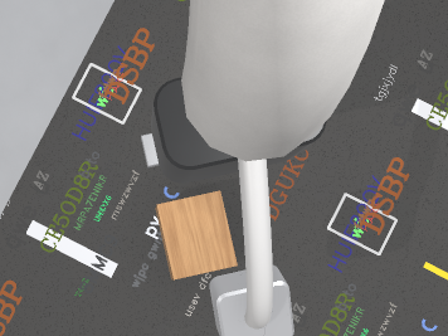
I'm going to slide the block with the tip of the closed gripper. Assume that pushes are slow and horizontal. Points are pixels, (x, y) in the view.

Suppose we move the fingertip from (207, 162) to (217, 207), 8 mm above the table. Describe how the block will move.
It slides, and turns clockwise by about 10° (seen from above).
